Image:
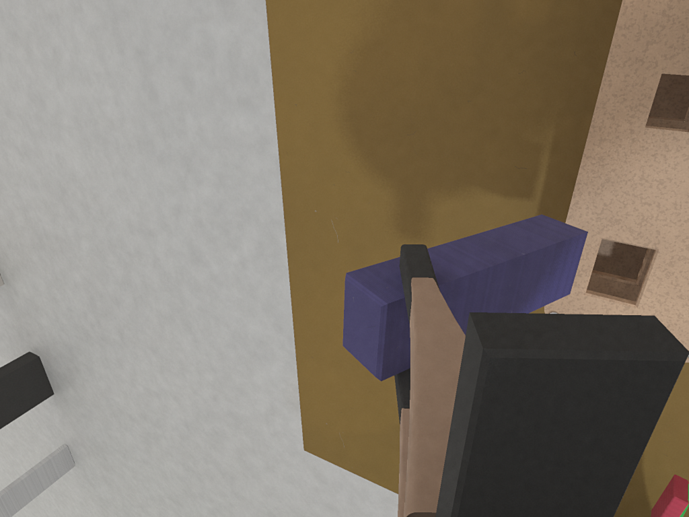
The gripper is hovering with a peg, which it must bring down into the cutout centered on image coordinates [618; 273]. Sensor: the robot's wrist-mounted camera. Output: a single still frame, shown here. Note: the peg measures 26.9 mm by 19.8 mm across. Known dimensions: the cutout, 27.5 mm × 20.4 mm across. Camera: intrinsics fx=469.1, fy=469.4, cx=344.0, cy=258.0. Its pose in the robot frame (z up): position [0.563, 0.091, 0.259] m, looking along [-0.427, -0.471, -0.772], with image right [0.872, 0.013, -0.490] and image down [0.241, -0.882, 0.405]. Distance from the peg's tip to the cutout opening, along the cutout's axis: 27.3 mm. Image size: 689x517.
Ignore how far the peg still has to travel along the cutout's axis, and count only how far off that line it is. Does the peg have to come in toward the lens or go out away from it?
out
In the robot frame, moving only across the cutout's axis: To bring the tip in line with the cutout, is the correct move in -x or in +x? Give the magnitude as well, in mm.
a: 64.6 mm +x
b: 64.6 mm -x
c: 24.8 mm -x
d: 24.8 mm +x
d
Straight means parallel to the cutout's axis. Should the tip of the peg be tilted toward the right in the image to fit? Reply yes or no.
no
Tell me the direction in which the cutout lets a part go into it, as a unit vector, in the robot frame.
[0.00, 0.00, -1.00]
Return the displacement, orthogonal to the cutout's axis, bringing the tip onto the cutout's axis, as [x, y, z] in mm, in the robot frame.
[24.8, -15.4, 0.0]
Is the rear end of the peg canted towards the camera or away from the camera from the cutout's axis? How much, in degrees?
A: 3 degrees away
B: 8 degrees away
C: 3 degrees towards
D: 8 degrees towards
C
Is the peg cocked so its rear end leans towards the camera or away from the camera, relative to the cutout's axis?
Towards
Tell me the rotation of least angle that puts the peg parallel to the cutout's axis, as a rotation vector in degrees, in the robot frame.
[1, 27, 0]
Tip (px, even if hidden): (557, 253)
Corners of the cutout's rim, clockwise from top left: (601, 239), (656, 250), (635, 306), (585, 293)
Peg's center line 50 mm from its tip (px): (470, 286)
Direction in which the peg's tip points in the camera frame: [0.83, -0.23, 0.51]
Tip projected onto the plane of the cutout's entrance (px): (566, 228)
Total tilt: 27 degrees
